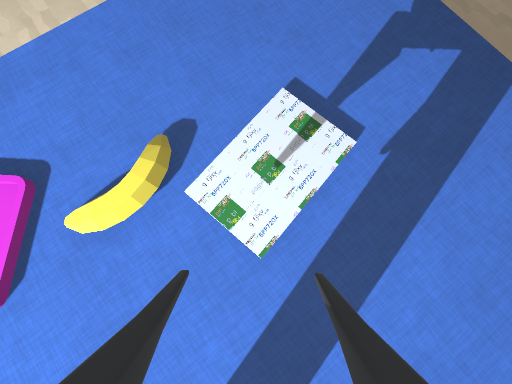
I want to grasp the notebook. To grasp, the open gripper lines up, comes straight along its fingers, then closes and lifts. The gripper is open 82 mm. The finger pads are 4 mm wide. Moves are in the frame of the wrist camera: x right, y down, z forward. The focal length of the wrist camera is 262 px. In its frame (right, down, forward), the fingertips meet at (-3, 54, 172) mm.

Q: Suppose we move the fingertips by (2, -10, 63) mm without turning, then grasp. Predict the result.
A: It slips out as the fingers close.
